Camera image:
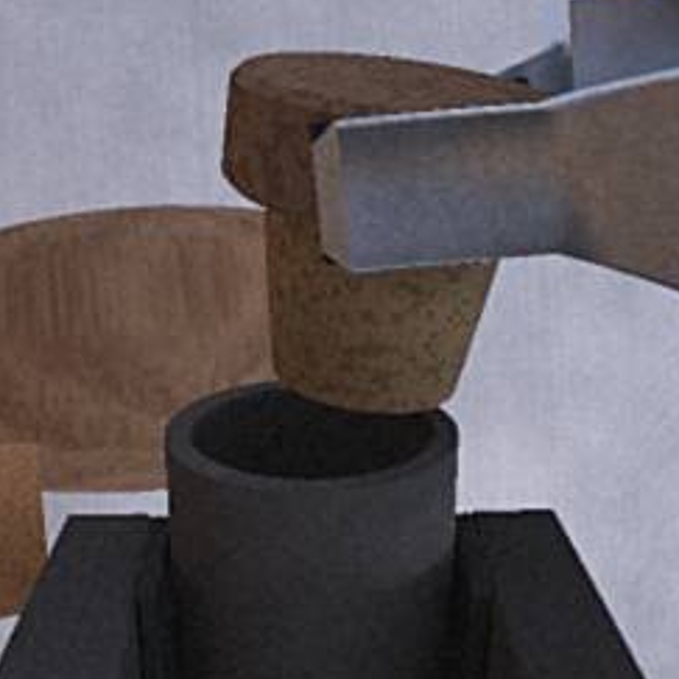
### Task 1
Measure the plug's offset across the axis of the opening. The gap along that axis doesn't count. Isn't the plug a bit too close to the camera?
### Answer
No

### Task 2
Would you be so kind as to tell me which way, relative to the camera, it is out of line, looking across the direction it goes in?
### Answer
Away from the camera

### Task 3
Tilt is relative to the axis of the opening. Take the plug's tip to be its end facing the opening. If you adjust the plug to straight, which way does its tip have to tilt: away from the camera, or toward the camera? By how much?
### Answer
Toward the camera, 4 degrees

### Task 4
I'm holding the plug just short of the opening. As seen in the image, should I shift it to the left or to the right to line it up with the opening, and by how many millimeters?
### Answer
To the left, 5 mm

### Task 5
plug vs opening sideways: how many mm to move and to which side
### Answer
5 mm, left

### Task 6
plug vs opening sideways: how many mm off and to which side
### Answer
5 mm, right

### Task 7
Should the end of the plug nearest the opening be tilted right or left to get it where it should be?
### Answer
right
